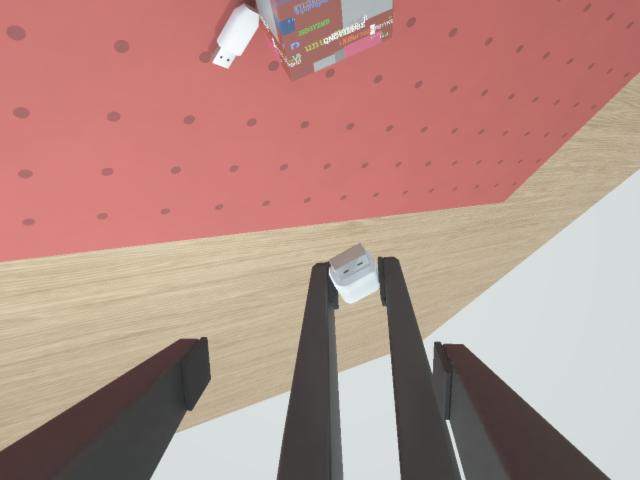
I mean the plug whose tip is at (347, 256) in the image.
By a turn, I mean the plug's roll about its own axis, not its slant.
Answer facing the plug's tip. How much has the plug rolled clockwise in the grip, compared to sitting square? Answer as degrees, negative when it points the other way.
-25
